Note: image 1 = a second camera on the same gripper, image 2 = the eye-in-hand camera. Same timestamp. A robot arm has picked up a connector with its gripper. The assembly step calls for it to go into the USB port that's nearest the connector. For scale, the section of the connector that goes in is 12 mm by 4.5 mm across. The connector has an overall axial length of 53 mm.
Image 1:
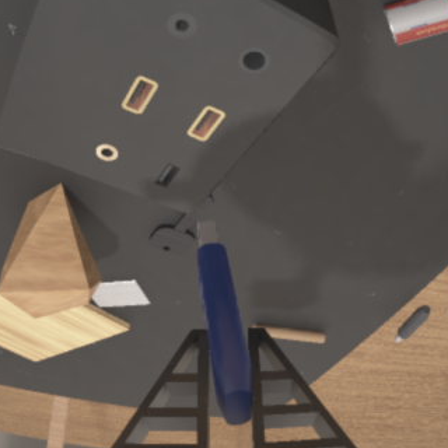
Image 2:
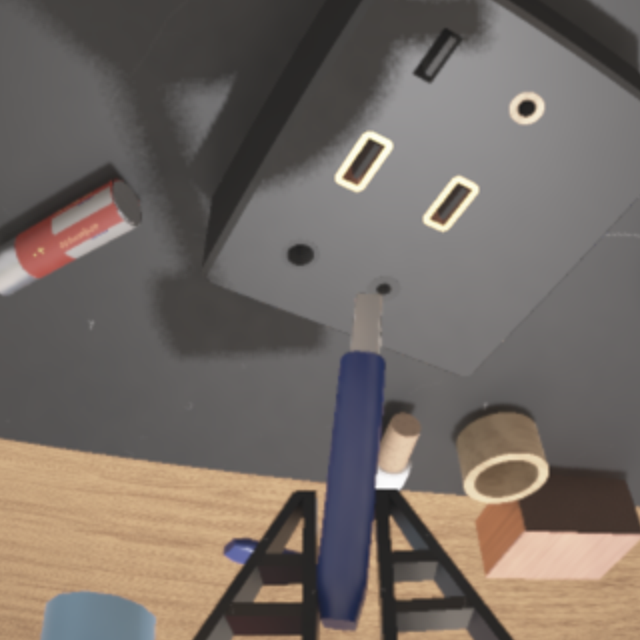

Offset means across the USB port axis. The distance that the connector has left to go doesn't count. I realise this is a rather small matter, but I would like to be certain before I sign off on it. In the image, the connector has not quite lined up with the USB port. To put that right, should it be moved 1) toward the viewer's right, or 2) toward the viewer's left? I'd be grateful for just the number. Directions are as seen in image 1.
2
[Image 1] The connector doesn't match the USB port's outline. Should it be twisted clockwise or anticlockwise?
clockwise
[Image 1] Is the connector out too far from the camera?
No
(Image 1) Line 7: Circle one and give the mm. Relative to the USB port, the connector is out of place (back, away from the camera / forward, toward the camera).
Forward, toward the camera, 2 mm
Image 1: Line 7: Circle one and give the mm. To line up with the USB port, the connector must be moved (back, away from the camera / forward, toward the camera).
Back, away from the camera, 2 mm
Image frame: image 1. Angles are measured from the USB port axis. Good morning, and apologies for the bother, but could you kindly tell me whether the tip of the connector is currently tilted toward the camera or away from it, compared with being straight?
Away
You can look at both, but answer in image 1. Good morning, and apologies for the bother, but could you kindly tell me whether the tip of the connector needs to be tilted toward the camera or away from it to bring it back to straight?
Toward
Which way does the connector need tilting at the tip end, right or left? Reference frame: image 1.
Right
